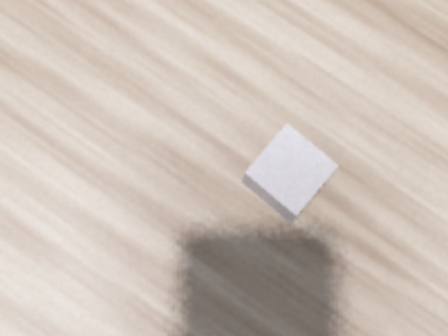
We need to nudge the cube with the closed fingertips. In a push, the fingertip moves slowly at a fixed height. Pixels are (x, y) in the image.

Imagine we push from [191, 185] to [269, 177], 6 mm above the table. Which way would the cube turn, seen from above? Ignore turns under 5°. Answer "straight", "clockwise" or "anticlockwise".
straight
